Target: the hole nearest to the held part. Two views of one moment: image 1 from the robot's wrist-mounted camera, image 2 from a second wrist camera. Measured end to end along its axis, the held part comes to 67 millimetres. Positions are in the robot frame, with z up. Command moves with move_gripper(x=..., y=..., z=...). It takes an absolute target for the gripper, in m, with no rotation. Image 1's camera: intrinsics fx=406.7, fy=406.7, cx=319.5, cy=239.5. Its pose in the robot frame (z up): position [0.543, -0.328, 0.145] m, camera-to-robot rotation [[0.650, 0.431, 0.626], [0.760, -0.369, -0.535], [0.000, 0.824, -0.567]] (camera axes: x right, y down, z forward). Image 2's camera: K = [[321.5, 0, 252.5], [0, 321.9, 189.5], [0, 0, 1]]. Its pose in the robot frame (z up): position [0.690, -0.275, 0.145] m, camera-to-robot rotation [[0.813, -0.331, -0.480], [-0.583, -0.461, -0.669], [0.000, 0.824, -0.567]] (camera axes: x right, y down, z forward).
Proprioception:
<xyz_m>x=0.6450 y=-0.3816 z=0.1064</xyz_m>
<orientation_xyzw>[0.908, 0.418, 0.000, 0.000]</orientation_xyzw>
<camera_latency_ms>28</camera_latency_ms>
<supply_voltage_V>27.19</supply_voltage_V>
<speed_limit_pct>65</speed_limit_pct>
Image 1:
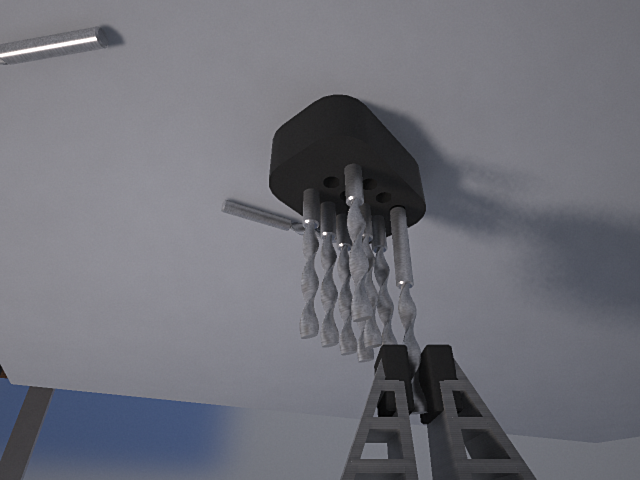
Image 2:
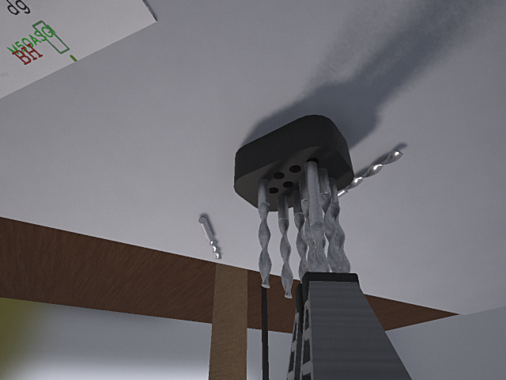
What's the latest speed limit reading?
65%
